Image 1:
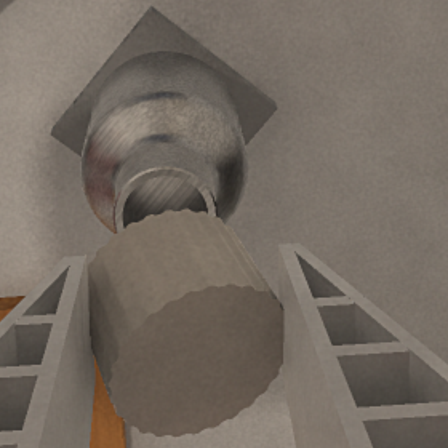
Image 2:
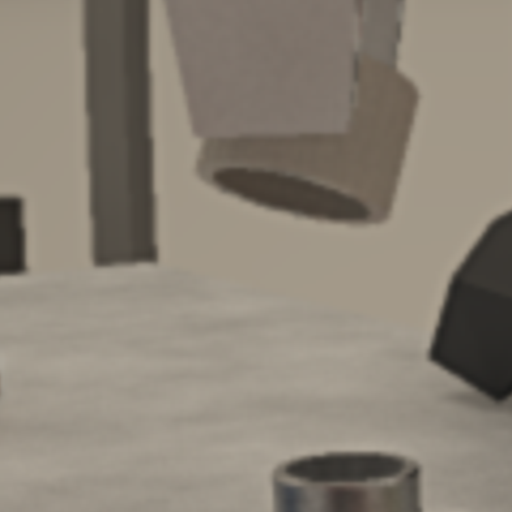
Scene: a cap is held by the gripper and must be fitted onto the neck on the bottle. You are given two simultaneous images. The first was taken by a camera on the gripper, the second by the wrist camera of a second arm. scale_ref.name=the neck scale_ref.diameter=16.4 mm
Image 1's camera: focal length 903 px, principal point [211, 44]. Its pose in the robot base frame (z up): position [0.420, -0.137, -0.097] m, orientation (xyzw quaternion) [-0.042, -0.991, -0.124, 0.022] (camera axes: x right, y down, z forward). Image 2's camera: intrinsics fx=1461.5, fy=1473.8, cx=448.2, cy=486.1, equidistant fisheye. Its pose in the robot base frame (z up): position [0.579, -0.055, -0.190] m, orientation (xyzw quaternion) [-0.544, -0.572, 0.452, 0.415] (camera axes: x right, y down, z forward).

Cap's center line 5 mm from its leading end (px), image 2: [303, 150]
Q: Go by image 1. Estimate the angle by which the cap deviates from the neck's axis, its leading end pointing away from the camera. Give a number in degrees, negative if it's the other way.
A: -12
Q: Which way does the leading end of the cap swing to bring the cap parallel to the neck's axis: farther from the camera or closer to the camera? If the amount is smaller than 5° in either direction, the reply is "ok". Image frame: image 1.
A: Farther
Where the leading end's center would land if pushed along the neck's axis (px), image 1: [162, 187]
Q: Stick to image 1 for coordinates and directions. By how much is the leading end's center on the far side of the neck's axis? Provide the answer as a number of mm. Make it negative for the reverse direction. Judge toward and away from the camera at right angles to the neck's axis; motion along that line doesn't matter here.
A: -4.9
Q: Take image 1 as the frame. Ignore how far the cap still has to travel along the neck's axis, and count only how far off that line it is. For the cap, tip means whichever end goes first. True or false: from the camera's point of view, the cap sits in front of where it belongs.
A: True
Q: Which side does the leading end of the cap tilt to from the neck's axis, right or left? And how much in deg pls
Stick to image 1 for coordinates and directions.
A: 18° left
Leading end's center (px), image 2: [291, 195]
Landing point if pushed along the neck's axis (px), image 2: [301, 467]
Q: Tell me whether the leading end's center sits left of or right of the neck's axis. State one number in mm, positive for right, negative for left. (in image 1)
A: -0.4
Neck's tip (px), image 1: [165, 216]
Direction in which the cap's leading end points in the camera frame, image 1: [-0.36, -0.42, 0.83]
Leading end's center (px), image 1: [163, 282]
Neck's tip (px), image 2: [345, 467]
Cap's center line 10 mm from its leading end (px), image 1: [191, 338]
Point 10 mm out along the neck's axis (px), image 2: [342, 376]
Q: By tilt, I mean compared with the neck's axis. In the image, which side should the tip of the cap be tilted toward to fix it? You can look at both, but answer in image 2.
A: Right
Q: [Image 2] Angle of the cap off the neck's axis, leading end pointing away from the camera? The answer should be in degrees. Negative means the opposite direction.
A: -16
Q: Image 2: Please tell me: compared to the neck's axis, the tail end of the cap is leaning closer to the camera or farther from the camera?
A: Farther
